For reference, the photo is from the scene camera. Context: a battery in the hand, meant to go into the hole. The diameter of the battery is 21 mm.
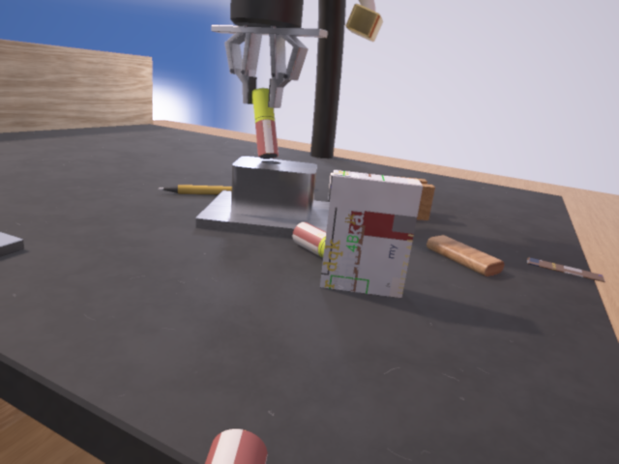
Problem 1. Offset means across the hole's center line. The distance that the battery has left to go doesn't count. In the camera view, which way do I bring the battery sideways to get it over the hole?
To the right
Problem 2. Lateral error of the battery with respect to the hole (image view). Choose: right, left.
Left
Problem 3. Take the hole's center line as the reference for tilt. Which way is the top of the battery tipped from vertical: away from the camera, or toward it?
away
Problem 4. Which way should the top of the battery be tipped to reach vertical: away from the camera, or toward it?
toward
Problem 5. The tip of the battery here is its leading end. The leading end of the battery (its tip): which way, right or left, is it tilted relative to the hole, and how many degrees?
Right, 9°
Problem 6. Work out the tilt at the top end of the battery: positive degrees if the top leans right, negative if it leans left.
-9°
